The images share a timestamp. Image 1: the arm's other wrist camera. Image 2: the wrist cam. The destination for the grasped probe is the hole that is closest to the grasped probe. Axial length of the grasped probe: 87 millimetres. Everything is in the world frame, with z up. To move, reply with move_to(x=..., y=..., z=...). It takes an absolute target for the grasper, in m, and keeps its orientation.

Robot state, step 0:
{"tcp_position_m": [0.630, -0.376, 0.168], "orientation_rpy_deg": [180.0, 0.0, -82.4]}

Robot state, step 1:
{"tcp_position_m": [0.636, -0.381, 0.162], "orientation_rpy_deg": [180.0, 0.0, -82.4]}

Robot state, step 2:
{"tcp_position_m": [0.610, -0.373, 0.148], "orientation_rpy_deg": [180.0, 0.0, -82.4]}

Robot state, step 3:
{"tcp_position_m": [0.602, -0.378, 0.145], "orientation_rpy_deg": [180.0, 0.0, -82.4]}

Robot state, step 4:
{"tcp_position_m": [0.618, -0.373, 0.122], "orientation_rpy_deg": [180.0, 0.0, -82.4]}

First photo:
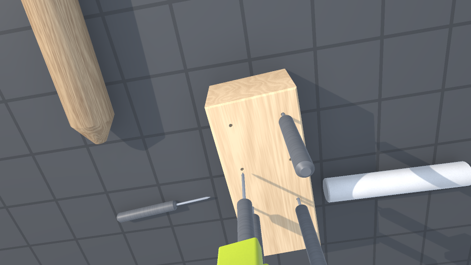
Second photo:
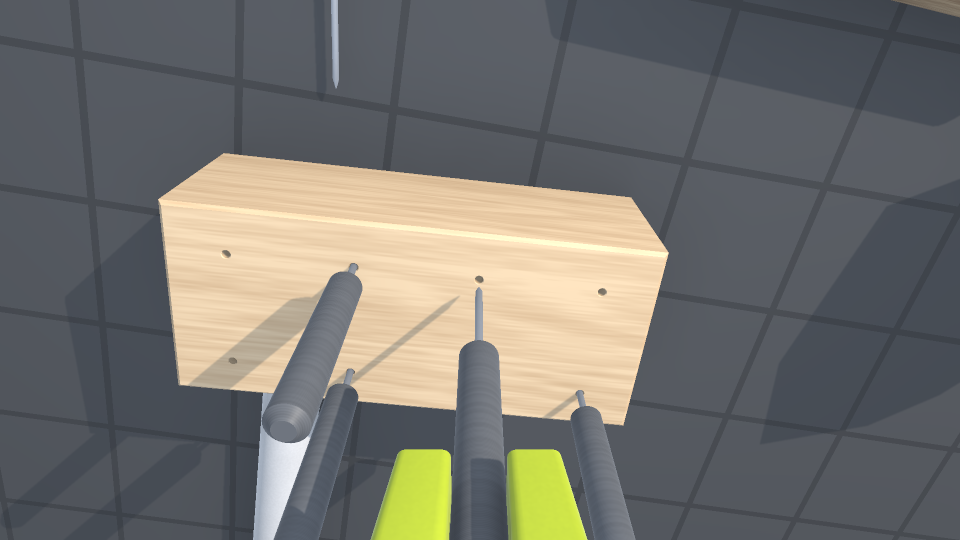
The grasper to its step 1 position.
move_to(x=0.636, y=-0.381, z=0.162)

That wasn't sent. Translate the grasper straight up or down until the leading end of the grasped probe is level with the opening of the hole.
move_to(x=0.618, y=-0.373, z=0.118)
